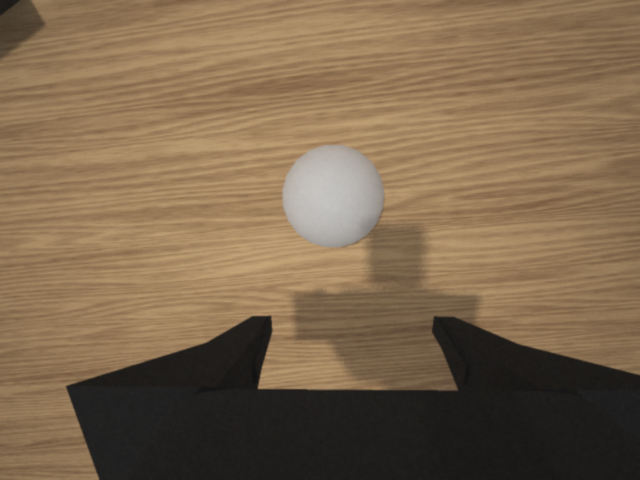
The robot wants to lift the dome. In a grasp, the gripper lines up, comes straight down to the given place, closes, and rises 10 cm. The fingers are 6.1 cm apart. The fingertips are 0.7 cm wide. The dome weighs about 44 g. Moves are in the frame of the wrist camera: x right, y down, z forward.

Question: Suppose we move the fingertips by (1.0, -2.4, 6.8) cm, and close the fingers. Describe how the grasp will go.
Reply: The fingers miss it, and close on air.

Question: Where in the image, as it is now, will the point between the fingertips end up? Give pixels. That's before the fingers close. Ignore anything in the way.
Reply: (355, 252)

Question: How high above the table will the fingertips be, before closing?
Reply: 1.9 cm

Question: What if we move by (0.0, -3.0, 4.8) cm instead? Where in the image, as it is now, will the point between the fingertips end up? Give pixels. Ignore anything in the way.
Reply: (341, 244)

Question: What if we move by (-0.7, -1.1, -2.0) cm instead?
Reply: (335, 306)
